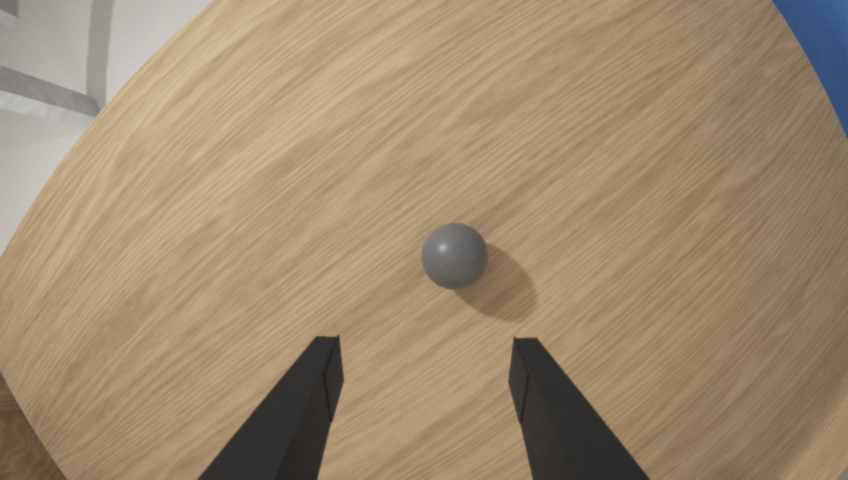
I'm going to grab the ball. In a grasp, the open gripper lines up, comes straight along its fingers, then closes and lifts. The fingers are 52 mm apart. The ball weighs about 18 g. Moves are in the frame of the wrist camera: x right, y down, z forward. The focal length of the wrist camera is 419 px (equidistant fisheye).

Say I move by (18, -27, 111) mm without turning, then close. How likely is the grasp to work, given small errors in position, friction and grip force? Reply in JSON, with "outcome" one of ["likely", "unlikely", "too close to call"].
{"outcome": "likely"}

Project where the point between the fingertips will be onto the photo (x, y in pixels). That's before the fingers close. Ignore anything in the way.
(456, 256)

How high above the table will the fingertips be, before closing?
24 mm
